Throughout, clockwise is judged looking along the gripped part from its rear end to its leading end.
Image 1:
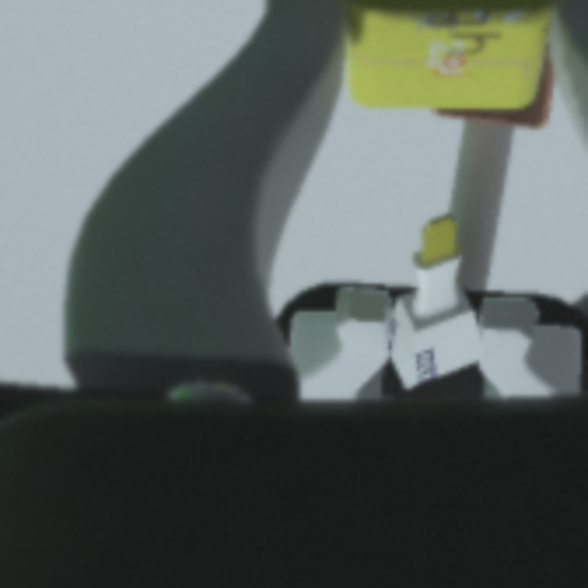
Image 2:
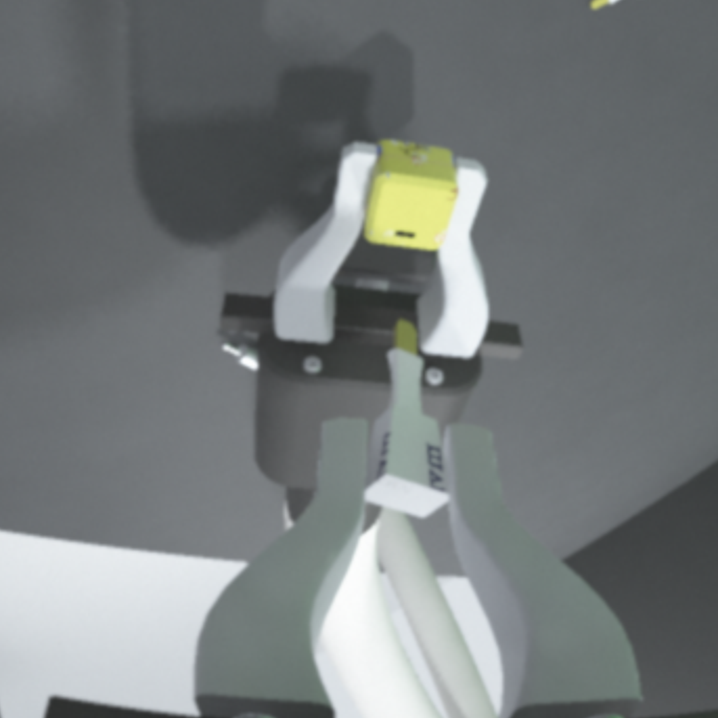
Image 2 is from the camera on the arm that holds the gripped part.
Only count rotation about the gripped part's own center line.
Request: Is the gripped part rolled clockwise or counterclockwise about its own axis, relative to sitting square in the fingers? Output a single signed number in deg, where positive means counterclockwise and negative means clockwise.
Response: -27

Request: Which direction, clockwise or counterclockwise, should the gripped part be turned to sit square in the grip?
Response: Counterclockwise
